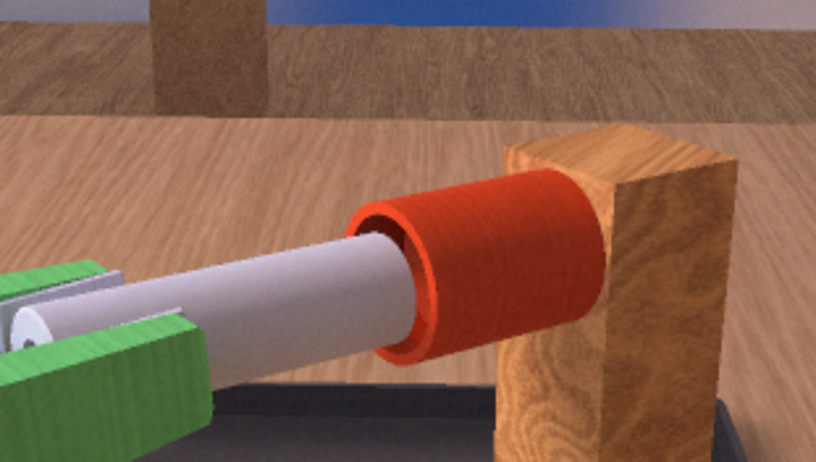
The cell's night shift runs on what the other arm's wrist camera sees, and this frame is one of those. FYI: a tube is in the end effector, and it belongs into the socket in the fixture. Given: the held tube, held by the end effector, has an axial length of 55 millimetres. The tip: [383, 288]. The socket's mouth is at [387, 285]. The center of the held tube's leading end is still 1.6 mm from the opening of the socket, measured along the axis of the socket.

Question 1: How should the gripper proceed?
It's lined up and straight, so push it straight in.

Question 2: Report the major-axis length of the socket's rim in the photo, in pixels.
143

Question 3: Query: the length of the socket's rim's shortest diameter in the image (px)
76

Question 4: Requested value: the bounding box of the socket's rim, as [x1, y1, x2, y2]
[348, 214, 429, 354]

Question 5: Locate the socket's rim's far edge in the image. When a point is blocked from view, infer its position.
[352, 293]

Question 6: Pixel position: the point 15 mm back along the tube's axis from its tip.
[297, 308]

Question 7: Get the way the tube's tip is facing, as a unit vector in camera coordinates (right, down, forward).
[0.81, -0.24, 0.53]

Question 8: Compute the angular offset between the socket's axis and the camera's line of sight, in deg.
58

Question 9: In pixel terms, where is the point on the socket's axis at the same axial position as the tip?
[378, 287]

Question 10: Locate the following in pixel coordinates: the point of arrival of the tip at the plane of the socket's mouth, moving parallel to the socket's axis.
[392, 286]

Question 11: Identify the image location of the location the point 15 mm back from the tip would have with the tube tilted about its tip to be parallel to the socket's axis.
[297, 308]
